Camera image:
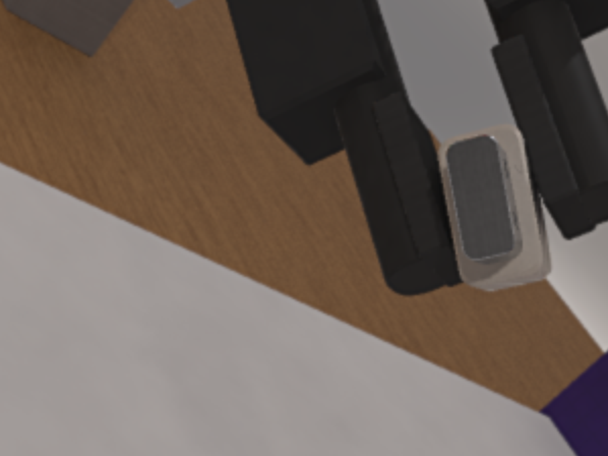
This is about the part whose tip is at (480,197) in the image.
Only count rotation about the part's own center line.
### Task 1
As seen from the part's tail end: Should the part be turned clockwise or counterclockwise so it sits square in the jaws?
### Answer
clockwise
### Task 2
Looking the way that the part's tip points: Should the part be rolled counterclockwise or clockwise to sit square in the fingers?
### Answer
clockwise
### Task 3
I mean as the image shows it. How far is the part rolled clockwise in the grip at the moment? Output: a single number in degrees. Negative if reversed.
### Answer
+9
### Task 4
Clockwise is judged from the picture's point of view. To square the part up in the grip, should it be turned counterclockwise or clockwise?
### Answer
counterclockwise
